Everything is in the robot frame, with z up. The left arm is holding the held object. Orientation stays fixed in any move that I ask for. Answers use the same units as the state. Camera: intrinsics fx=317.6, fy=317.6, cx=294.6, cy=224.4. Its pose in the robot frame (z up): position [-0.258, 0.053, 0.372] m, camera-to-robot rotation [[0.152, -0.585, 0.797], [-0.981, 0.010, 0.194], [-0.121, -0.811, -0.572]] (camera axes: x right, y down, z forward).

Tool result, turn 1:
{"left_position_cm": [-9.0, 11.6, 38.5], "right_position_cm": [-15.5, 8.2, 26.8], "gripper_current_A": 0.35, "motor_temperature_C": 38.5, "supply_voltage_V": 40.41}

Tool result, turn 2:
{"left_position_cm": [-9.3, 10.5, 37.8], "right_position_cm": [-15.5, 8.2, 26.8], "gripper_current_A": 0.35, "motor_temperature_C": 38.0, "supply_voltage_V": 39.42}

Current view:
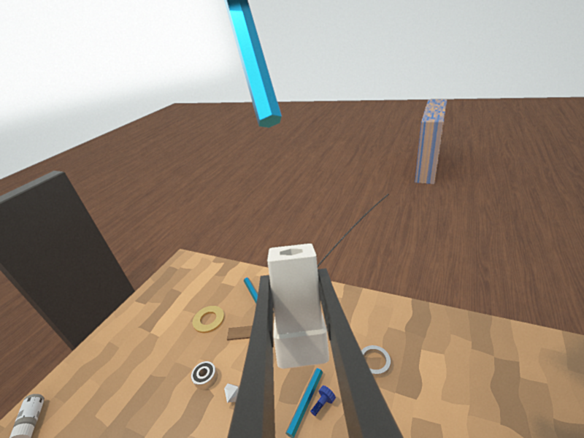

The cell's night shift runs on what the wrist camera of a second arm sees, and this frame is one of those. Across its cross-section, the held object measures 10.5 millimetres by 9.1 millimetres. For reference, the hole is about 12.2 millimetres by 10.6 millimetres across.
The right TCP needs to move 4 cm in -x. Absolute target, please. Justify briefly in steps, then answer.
Now at [-15.5, 8.2, 26.8]
Move by [-4.0, 0.0, 0.0]
x: -15.5 - 4.0 = -19.5
y: 8.2 + 0.0 = 8.2
z: 26.8 + 0.0 = 26.8
So: [-19.5, 8.2, 26.8]
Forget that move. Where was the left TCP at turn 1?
[-9.0, 11.6, 38.5]
